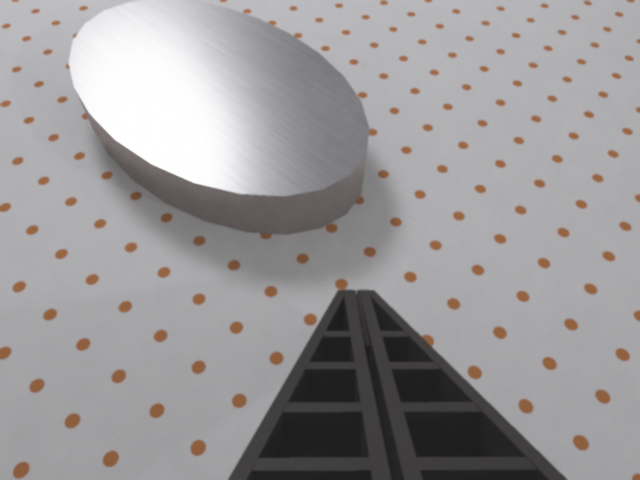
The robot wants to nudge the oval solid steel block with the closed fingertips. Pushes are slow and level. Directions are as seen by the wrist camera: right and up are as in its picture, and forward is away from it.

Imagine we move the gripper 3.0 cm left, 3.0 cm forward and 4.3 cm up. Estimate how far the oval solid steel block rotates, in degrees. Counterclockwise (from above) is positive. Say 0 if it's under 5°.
0
